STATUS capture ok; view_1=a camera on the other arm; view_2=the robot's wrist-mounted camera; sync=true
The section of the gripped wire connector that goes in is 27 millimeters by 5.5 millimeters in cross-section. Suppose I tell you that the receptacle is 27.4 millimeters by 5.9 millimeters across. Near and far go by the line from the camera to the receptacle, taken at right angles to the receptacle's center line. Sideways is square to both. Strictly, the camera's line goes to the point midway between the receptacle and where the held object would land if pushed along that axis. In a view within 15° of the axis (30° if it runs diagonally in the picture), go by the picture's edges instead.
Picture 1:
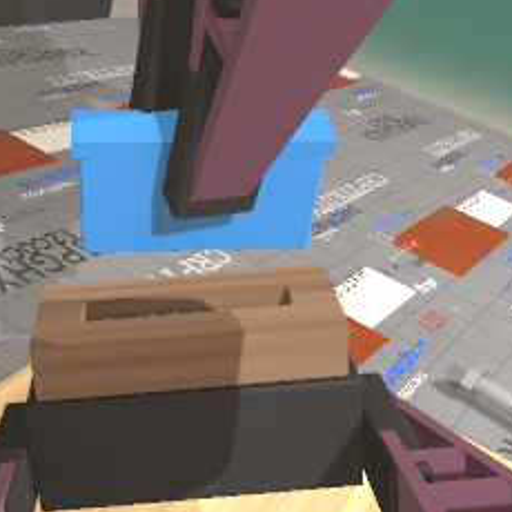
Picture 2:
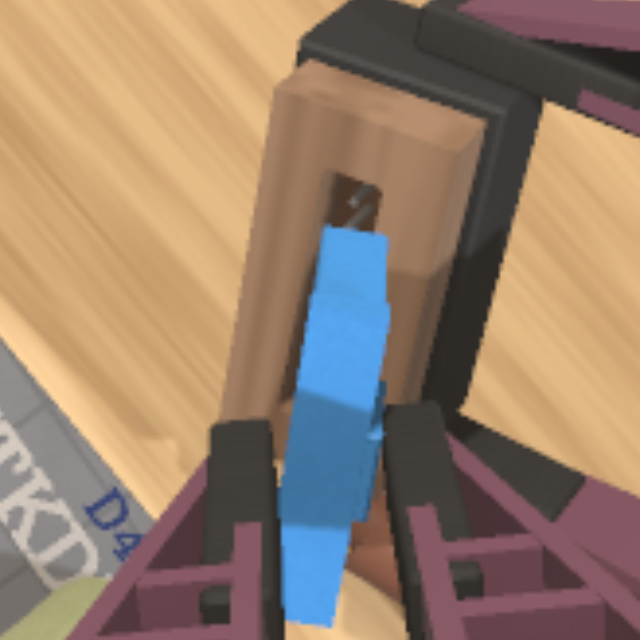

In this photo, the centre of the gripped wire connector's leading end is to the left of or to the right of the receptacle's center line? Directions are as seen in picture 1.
Right

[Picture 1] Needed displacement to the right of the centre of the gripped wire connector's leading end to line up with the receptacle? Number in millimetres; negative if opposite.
-1.7

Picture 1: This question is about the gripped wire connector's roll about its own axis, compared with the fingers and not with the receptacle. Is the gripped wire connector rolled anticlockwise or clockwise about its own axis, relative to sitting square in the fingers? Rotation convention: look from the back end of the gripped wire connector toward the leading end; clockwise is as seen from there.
Clockwise

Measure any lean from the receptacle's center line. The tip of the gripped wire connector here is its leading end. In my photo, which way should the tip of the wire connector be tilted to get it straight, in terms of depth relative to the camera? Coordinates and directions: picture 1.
Toward the camera

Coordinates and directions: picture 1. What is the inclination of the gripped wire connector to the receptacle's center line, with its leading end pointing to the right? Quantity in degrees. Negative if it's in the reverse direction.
-7

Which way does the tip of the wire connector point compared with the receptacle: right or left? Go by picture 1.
Left

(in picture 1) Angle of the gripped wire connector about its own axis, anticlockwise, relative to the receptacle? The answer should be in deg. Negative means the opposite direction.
3

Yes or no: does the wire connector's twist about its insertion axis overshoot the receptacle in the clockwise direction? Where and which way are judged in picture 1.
No

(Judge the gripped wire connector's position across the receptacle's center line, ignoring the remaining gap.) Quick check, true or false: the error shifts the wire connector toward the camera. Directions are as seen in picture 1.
True

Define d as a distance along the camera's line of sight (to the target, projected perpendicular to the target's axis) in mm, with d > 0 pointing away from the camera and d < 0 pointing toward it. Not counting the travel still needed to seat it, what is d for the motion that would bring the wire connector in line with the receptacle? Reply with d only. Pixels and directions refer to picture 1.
5.2

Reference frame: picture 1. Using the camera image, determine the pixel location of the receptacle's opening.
(186, 303)

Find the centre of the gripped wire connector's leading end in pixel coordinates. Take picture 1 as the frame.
(194, 236)

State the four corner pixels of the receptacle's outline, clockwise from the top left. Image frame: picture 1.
(83, 301), (287, 284), (293, 304), (80, 322)

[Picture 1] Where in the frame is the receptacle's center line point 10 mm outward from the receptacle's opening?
(180, 232)

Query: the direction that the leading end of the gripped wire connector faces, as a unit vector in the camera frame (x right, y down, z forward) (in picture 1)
[-0.06, 0.72, 0.69]

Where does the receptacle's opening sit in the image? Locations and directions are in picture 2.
(327, 304)

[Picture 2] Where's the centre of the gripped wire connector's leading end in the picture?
(331, 370)

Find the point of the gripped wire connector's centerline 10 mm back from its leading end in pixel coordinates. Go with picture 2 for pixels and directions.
(325, 430)

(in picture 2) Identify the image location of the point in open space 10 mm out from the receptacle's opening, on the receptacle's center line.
(282, 355)

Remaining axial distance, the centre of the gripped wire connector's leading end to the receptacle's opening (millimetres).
11.5 mm

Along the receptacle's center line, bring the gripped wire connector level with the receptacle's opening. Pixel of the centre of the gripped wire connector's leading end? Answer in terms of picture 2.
(381, 310)

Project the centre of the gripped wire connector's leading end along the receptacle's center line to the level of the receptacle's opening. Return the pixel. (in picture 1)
(200, 320)

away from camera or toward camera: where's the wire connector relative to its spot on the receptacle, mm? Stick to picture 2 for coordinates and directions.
toward camera, 3.6 mm

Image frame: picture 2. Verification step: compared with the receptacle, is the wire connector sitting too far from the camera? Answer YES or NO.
NO

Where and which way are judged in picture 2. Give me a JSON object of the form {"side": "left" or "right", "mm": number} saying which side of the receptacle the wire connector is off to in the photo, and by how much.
{"side": "right", "mm": 4.1}

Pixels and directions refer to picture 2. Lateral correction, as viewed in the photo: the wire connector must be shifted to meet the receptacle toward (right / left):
Left
